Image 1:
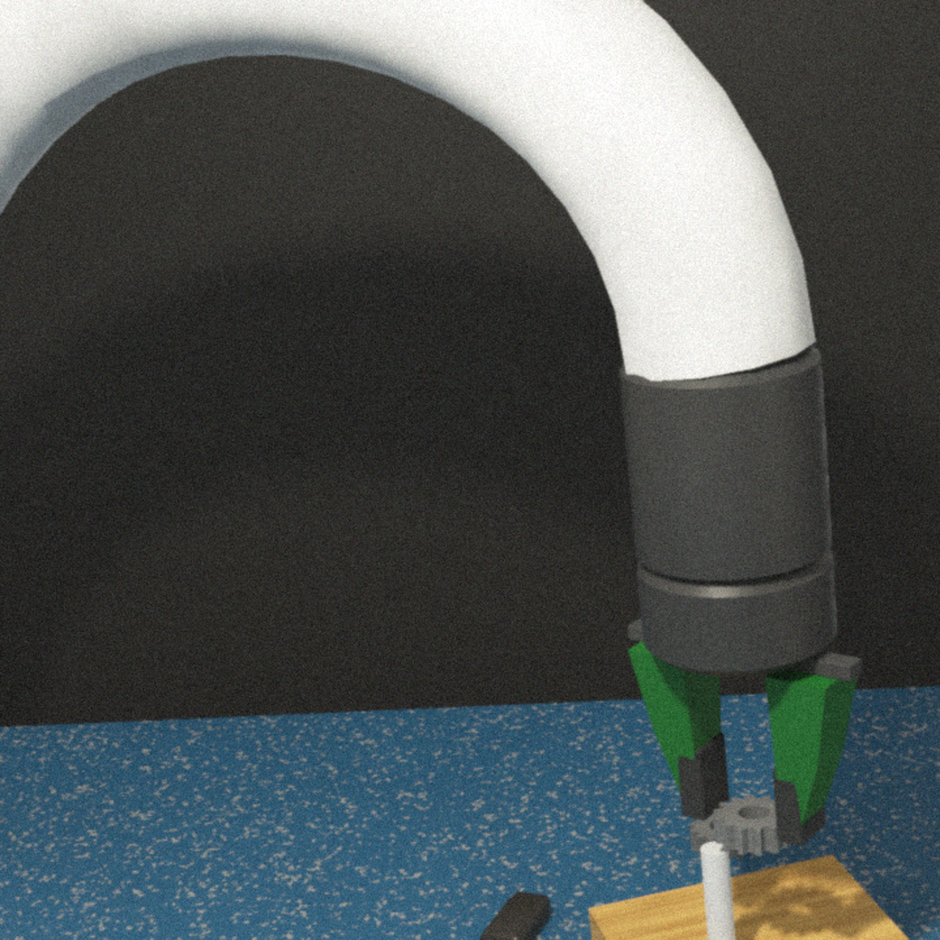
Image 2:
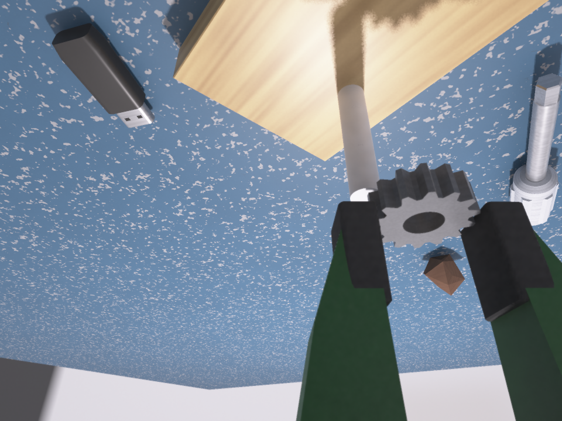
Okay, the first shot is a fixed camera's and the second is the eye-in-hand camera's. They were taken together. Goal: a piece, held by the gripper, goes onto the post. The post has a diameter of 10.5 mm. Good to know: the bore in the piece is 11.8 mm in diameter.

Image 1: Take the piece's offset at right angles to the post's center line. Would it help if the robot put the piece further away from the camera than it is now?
Yes

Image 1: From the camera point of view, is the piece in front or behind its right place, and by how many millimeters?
In front, 0.9 mm

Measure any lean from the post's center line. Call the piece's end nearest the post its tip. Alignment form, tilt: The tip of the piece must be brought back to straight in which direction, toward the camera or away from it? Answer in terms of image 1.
The tip must be brought back 2° away from the camera.

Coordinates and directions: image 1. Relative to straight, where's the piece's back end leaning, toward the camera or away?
It's leaning away from the camera.

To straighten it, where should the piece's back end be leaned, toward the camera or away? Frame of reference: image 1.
It should be leaned toward the camera.

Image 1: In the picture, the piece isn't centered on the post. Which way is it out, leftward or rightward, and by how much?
Rightward, 15.4 mm
